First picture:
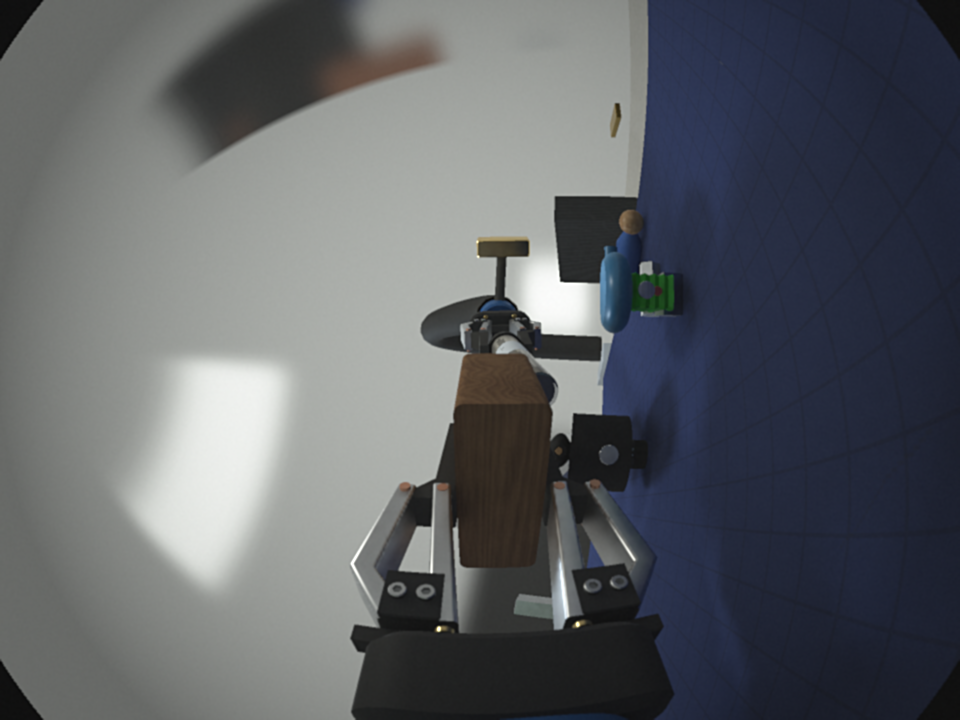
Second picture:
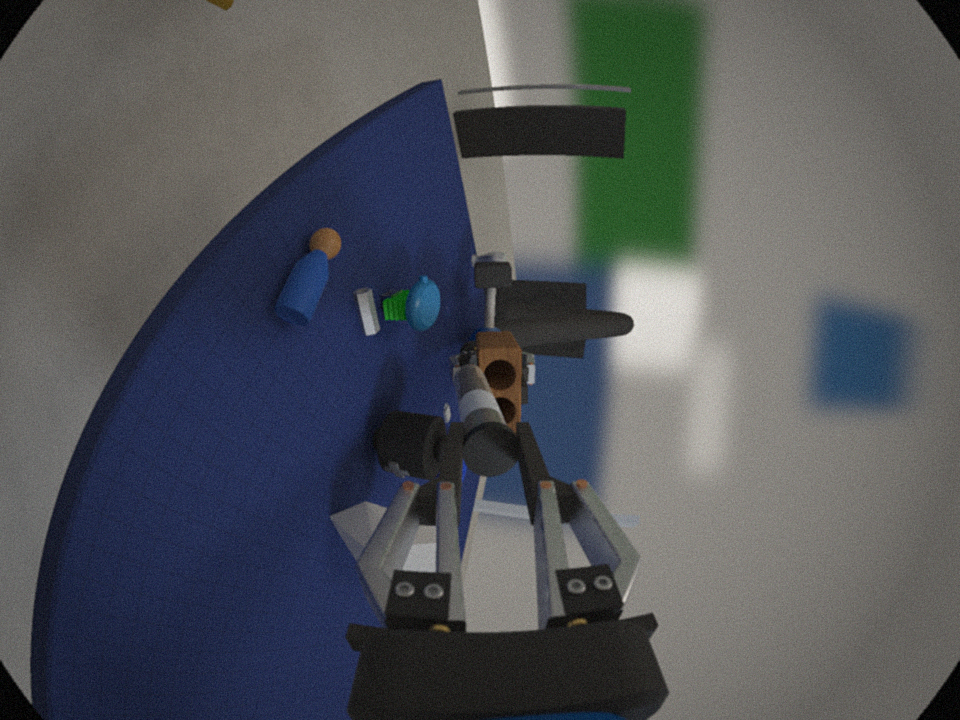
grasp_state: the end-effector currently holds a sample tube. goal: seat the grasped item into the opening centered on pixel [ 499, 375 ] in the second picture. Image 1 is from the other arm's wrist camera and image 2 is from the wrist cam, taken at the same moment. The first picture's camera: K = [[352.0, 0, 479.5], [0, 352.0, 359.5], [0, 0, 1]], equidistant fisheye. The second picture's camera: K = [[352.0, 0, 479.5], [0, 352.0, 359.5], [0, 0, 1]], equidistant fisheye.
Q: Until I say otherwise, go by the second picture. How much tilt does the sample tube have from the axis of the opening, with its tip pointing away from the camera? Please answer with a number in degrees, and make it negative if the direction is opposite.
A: -2

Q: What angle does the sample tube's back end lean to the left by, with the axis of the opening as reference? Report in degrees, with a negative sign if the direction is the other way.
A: -6

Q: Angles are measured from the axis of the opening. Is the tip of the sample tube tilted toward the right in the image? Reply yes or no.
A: no

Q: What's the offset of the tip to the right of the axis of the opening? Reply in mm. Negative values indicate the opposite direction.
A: -25.1
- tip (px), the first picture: (538, 393)
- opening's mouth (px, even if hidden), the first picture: (495, 393)
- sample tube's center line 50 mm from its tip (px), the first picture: (520, 368)
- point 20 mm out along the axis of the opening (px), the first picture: (493, 381)
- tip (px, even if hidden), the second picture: (469, 378)
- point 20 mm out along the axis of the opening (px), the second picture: (501, 383)
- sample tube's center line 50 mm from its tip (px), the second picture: (476, 402)
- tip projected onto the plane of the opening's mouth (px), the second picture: (469, 377)
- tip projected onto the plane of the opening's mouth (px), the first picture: (539, 395)
